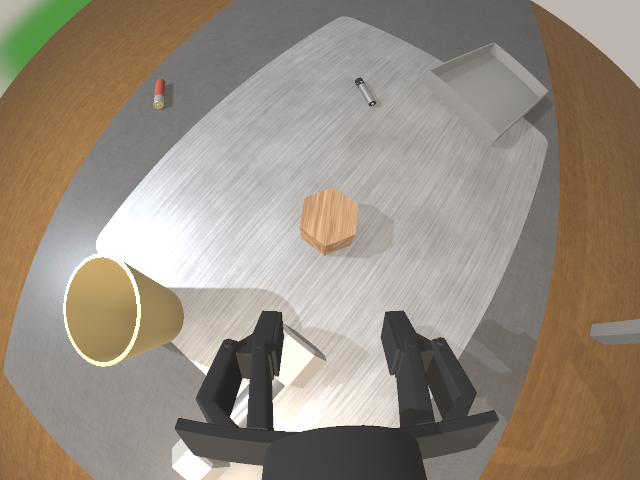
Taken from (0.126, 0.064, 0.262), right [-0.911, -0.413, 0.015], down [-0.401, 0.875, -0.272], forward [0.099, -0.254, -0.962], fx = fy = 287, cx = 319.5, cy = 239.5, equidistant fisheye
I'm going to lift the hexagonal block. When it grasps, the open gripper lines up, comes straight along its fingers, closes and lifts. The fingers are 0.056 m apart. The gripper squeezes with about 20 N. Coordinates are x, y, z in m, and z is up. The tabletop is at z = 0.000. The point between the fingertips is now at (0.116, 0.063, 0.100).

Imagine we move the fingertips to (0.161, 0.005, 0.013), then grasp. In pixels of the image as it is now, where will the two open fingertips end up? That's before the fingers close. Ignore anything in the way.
(276, 241) and (338, 241)

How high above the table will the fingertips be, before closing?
0.013 m

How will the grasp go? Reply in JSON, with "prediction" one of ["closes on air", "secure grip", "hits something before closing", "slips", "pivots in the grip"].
{"prediction": "hits something before closing"}

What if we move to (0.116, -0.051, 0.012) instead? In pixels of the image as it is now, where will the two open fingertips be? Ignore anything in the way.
(347, 209) and (404, 210)

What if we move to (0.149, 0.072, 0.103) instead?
(222, 311) and (321, 315)

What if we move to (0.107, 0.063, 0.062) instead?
(300, 329) and (381, 328)

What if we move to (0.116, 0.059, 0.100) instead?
(284, 317) and (384, 317)
